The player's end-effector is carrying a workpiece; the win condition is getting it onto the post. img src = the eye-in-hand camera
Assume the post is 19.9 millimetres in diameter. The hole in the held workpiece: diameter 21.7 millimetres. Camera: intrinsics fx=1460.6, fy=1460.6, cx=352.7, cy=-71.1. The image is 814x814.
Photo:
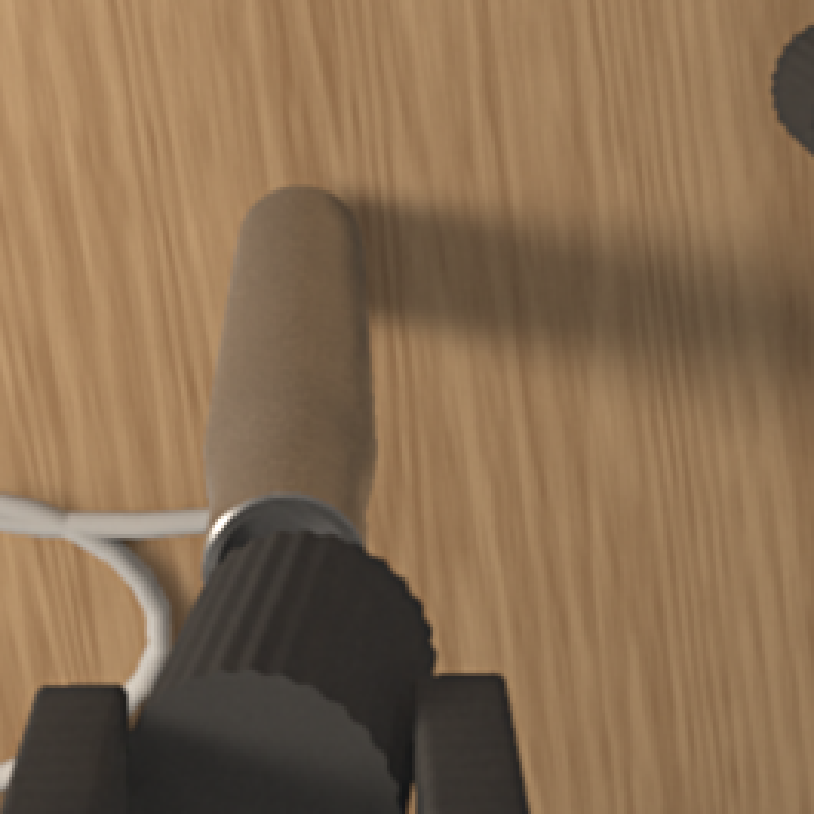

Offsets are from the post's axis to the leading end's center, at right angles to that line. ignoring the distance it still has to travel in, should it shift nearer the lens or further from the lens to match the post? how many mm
further from the lens, 1 mm
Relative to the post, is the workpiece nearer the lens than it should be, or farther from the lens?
Nearer
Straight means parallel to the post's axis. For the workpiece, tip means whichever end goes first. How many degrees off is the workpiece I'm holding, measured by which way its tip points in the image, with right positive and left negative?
12°
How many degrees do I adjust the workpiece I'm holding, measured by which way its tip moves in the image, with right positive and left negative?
-12°
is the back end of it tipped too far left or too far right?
left
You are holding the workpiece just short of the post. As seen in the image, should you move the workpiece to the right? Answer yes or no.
No
